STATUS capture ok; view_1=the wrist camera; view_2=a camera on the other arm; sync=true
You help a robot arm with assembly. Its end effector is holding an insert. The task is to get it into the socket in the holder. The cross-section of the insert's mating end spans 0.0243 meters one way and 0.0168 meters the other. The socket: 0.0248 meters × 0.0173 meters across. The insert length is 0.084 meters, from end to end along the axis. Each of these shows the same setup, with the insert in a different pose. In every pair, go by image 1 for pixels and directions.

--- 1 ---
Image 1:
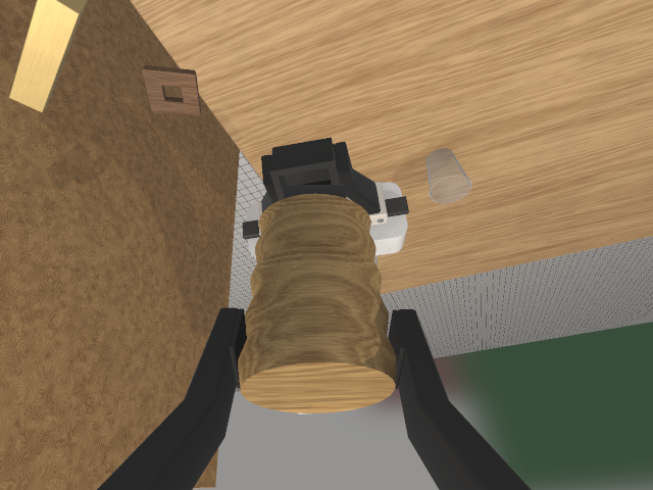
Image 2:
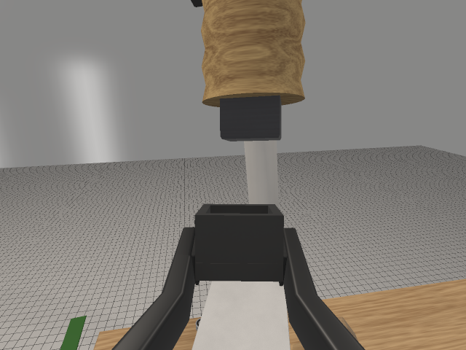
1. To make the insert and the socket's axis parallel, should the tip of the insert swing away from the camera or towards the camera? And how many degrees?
0.1° away

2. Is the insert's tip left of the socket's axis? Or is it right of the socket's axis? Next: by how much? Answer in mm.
4 mm right

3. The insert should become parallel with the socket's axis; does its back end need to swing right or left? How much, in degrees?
0.6° right

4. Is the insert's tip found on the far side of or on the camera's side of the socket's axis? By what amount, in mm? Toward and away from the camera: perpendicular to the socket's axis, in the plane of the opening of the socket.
12 mm to the camera's side
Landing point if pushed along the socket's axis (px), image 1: (313, 165)
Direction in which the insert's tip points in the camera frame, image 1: [-0.03, -0.68, 0.74]
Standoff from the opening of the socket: 28 mm

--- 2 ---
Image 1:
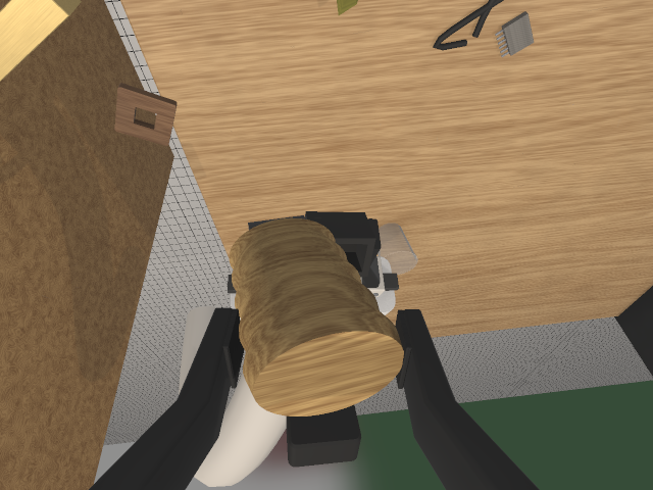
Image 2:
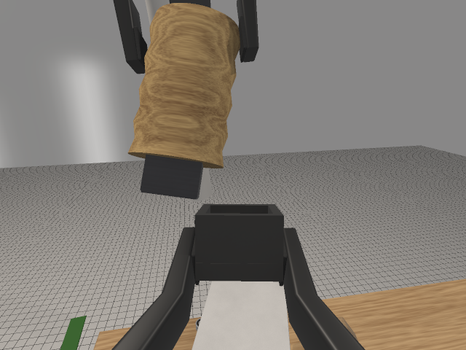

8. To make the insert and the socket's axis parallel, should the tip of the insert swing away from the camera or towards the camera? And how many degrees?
7.3° towards

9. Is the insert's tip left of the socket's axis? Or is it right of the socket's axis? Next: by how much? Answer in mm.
27 mm left

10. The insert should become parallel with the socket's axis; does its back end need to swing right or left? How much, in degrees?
9.2° left

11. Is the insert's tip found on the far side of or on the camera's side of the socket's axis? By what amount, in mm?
22 mm to the camera's side
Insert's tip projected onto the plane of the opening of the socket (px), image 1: (277, 231)
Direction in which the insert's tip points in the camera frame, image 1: [-0.28, -0.45, 0.85]
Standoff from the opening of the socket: 3 mm

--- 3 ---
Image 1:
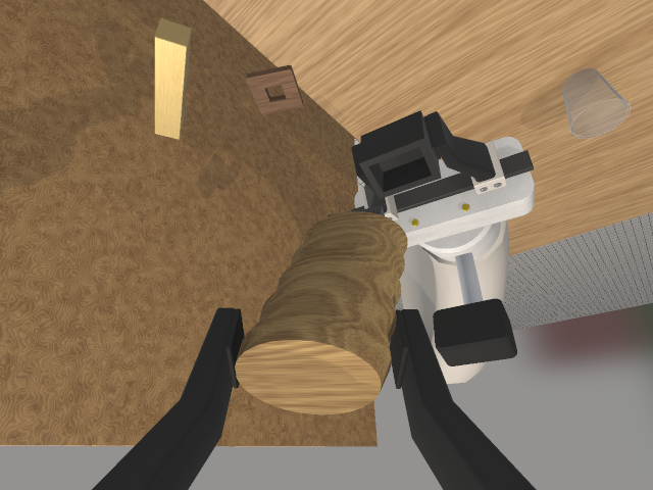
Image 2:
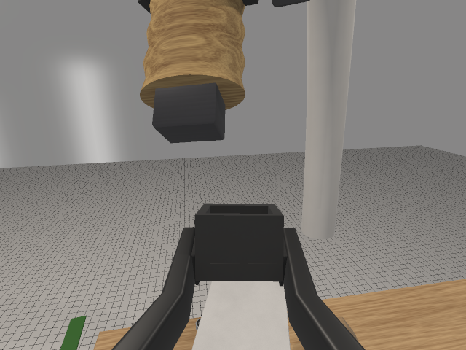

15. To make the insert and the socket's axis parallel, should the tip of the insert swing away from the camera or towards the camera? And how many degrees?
17.0° towards

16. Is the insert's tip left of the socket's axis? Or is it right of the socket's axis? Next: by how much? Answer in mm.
18 mm left

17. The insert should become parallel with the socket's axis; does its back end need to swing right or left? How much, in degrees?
7.1° right

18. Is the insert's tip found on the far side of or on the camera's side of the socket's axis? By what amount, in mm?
7 mm to the far side
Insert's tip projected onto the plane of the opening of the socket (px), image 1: (362, 183)
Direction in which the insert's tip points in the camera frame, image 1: [0.25, -0.51, 0.83]
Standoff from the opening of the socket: 30 mm

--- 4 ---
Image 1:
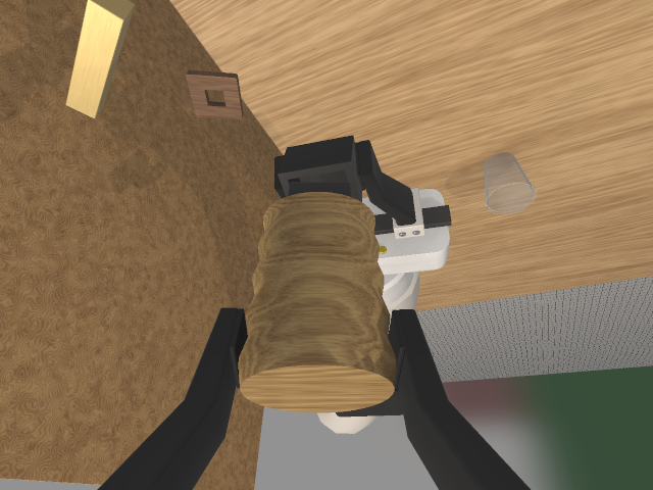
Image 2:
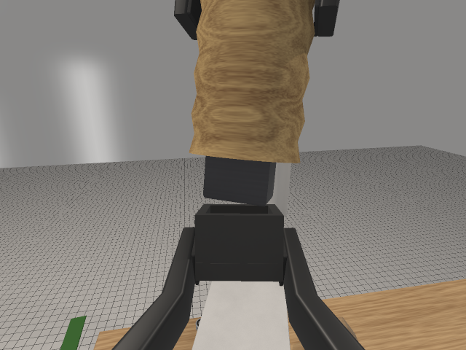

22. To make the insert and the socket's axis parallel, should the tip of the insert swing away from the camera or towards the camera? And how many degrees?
1.5° away

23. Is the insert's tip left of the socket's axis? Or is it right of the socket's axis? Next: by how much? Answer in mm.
0 mm

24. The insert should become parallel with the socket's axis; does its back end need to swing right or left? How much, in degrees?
5.7° left

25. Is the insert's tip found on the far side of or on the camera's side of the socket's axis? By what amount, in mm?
0 mm
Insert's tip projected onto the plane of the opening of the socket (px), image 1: (320, 192)
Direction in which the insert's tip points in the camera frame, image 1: [-0.01, -0.69, 0.72]
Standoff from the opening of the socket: 4 mm

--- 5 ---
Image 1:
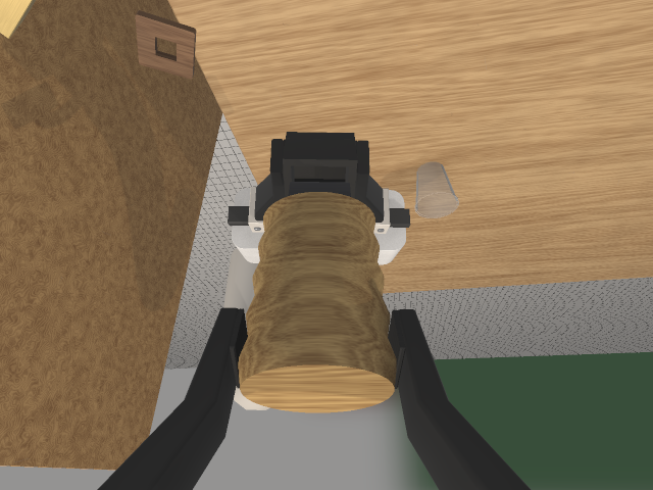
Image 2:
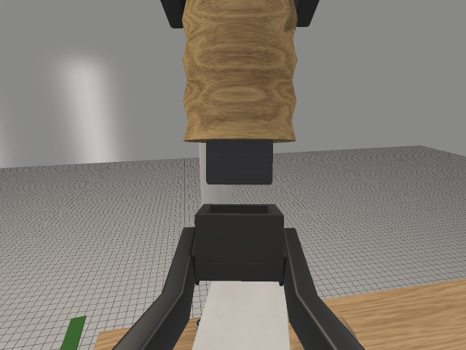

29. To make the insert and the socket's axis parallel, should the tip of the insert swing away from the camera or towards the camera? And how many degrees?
0.0°

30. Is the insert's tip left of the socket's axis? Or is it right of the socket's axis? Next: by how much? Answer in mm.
0 mm

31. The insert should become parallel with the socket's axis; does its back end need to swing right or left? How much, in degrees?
0.0°

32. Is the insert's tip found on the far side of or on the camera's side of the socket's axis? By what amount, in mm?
0 mm
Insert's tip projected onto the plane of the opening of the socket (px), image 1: (319, 183)
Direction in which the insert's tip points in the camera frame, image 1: [-0.01, -0.69, 0.72]
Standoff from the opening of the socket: 11 mm
